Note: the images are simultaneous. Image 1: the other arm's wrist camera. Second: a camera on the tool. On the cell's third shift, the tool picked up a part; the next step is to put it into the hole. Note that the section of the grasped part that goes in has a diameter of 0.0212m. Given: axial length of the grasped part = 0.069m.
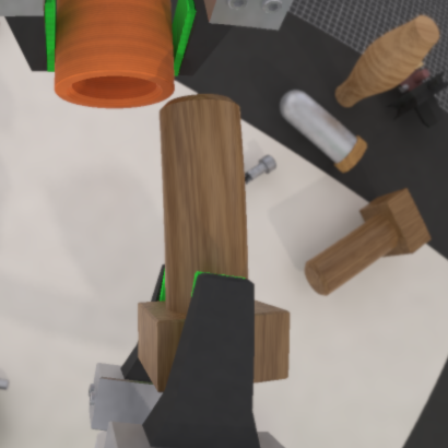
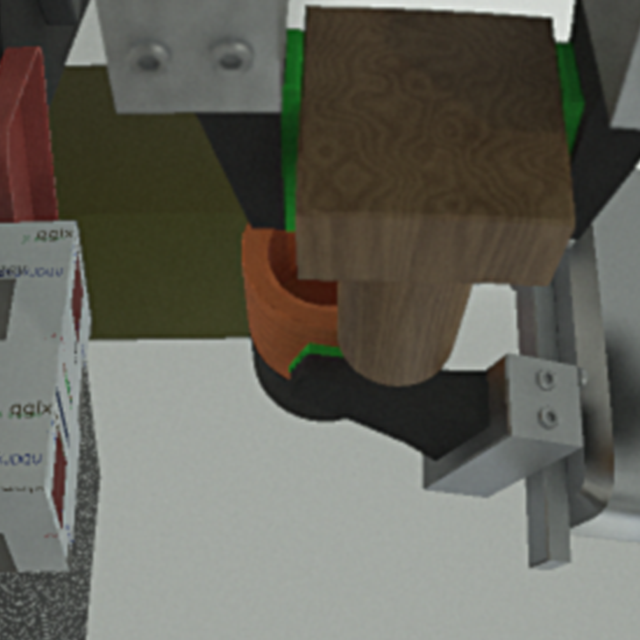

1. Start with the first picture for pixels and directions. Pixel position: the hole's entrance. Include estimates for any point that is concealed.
(114,92)
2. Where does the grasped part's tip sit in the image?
(198,103)
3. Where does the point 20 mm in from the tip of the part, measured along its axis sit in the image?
(203,179)
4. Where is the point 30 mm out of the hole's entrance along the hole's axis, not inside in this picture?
(114,198)
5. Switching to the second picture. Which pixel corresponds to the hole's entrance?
(330,247)
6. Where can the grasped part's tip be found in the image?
(396,334)
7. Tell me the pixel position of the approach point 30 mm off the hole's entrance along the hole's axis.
(334,157)
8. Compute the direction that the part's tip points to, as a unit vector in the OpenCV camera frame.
[-0.04, 0.27, 0.96]
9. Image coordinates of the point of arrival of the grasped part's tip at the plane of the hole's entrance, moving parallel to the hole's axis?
(393,348)
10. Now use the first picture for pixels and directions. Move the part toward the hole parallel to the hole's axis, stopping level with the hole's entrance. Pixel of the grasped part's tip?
(197,81)
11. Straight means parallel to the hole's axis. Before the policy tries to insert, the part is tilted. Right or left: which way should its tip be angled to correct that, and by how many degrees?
Right, 1.7 degrees
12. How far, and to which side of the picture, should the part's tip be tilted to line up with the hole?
1.7° to the right
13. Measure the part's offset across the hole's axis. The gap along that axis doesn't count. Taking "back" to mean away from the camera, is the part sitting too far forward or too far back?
too far forward
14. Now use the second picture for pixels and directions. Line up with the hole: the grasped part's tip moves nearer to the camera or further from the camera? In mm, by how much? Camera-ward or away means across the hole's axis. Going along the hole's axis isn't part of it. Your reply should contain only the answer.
19.9 mm further
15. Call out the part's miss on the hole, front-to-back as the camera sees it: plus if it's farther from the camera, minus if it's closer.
-19.9 mm
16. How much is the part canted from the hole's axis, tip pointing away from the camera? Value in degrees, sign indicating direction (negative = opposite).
+2.0
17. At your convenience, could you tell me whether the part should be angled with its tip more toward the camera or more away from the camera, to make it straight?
Toward
